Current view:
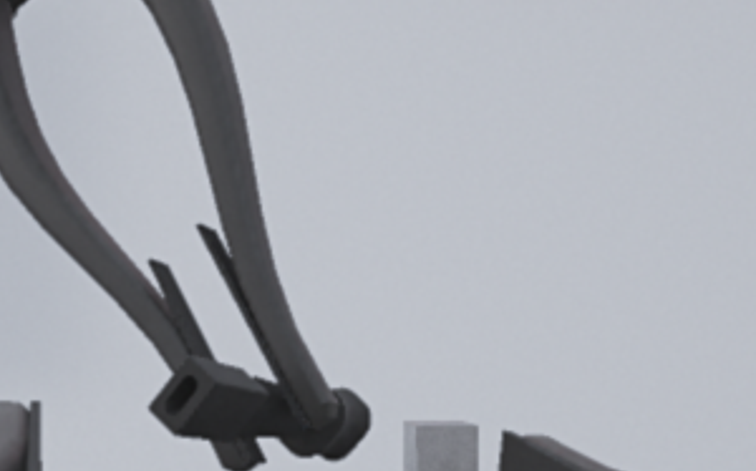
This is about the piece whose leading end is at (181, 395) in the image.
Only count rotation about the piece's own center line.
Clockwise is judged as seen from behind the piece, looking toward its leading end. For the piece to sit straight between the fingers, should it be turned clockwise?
no

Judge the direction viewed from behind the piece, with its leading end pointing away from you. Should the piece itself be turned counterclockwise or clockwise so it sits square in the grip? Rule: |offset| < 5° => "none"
counterclockwise

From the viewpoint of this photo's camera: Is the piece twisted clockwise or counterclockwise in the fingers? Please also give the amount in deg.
counterclockwise, 18°

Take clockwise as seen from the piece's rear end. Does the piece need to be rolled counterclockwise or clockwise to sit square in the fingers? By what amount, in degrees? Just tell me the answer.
counterclockwise, 18°
